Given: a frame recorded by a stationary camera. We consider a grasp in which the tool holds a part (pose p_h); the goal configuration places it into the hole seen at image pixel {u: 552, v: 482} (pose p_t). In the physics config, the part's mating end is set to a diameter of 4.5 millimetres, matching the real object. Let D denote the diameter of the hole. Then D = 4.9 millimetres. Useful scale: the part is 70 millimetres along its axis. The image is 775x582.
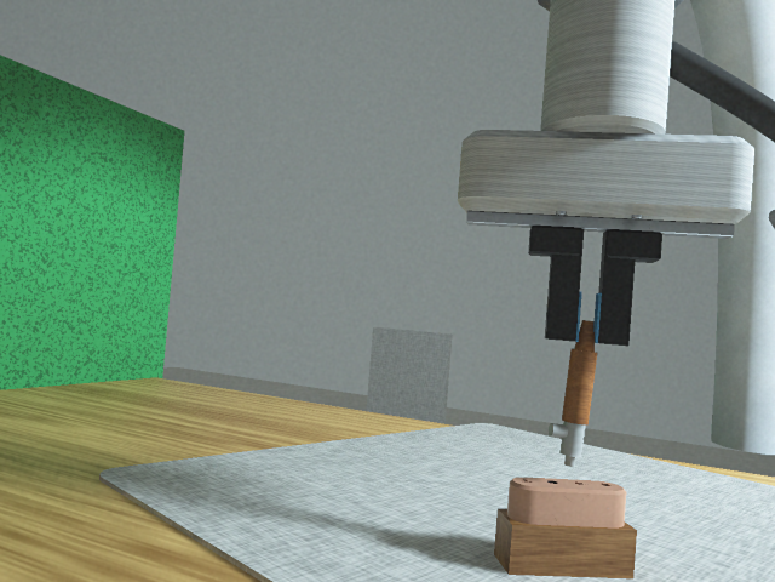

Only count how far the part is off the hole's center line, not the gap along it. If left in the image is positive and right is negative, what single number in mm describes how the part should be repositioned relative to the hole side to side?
+7 mm
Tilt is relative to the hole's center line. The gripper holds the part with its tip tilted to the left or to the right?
The tip is tilted to the left.
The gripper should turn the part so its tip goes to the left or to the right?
So the tip goes to the right.
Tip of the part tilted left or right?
Left
